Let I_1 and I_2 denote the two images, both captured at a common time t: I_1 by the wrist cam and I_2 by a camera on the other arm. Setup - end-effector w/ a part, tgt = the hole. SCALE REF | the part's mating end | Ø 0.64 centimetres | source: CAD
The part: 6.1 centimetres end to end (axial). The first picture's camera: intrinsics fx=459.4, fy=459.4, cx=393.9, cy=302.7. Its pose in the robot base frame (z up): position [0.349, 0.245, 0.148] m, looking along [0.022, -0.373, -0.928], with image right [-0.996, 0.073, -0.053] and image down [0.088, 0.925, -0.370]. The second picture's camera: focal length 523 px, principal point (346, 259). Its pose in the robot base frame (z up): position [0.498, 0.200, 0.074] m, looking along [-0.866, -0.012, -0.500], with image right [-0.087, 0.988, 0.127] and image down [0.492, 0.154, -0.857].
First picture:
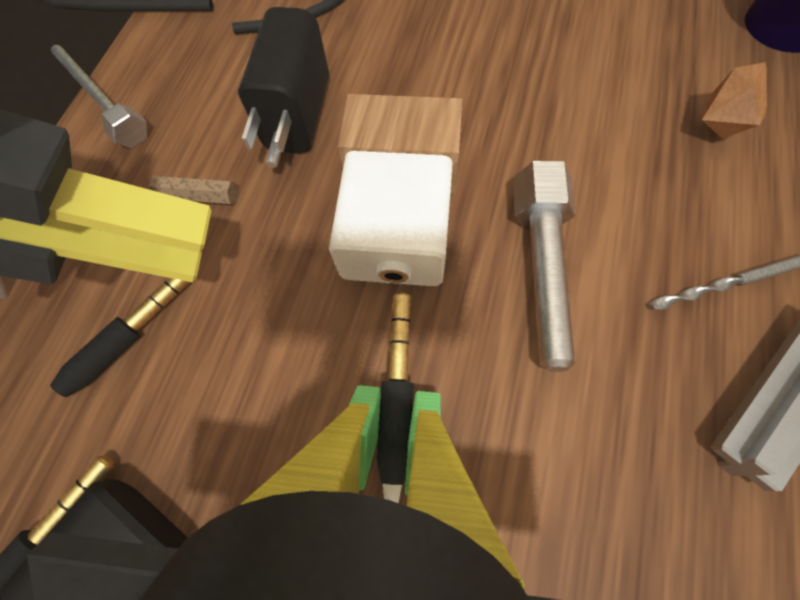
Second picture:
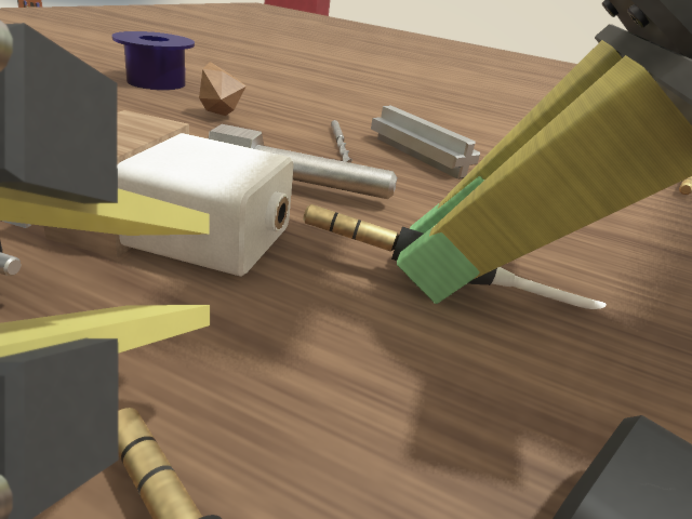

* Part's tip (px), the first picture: (401, 294)
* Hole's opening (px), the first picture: (393, 276)
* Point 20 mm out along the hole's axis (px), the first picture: (387, 330)
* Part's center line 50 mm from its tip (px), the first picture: (394, 446)
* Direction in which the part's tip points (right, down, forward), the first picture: [0.05, -0.96, 0.26]
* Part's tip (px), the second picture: (305, 212)
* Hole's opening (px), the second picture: (281, 213)
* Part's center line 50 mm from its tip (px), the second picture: (458, 263)
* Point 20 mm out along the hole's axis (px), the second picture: (343, 227)
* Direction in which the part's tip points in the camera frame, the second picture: [-0.95, -0.31, 0.07]
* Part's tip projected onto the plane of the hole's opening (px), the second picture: (286, 208)
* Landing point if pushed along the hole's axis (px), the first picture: (403, 277)
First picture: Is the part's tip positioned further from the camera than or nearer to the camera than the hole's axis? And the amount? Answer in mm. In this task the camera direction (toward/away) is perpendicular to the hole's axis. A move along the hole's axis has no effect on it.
Nearer, 0.5 mm
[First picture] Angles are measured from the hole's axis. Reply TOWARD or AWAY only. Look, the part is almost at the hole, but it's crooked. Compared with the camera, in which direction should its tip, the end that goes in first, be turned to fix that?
AWAY
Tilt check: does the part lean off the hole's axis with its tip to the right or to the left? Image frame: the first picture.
Left
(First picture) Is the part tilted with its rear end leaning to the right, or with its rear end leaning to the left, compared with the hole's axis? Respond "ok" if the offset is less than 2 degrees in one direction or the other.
Right
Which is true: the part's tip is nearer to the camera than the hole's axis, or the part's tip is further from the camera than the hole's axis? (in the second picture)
Further
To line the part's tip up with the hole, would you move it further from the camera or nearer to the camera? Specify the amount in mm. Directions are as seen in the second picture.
Nearer, 3.2 mm
